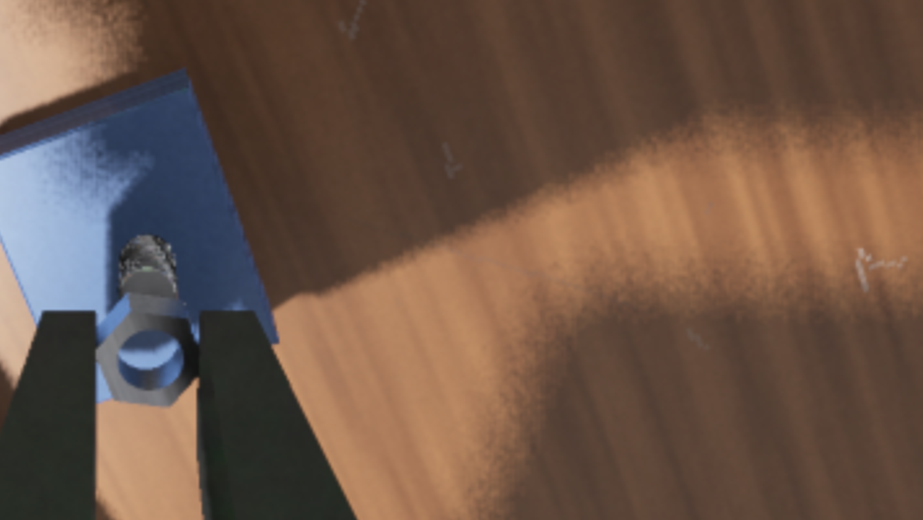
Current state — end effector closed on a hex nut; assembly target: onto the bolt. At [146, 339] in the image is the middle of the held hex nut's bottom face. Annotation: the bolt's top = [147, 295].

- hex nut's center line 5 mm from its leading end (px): [150, 359]
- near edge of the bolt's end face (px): [147, 268]
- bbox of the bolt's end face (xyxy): [118, 268, 177, 322]
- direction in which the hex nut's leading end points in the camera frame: [-0.05, -0.40, 0.92]
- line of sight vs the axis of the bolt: 22°

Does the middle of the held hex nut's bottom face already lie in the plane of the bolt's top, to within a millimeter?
yes
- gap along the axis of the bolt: 0.5 mm
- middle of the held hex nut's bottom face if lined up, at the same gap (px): [148, 297]
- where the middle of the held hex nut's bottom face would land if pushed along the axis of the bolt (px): [146, 337]
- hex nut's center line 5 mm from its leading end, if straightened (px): [146, 359]

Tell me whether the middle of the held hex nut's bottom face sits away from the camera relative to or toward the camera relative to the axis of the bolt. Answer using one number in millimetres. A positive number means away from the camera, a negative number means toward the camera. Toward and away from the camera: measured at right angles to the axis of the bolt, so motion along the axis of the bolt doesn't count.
4.5

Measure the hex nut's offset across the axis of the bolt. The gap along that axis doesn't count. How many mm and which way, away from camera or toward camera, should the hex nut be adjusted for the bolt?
4.5 mm toward the camera.
